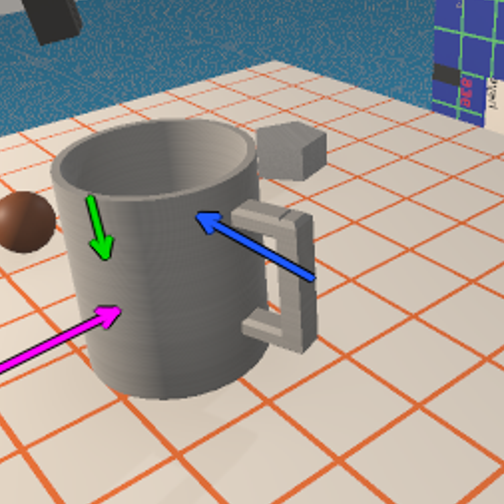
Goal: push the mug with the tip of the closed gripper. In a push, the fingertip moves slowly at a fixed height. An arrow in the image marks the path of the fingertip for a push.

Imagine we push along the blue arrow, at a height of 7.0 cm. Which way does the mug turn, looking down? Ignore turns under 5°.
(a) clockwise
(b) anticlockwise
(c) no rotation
c
